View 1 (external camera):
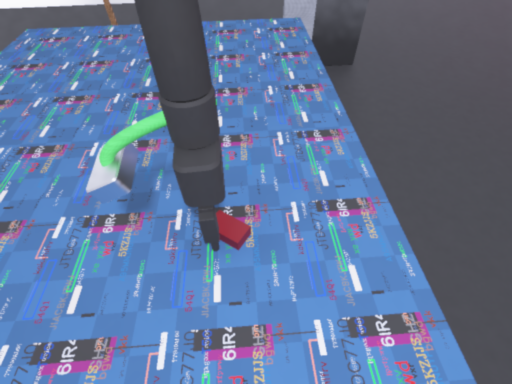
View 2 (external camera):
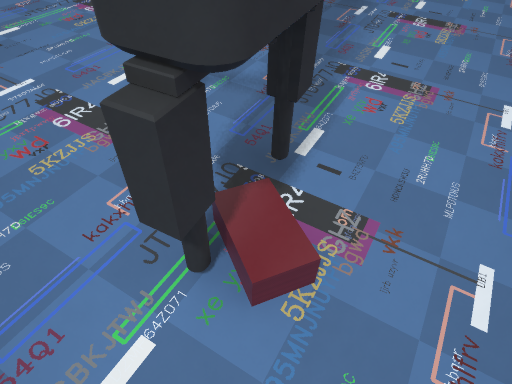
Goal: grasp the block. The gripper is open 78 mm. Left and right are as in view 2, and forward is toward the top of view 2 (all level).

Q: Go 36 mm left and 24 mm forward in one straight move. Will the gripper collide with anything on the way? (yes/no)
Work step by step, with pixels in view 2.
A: Path of the gripper's tip: (245, 201) to (185, 171)
Height above the table: 6 mm to 6 mm
Nothing is in the way.
Answer: no
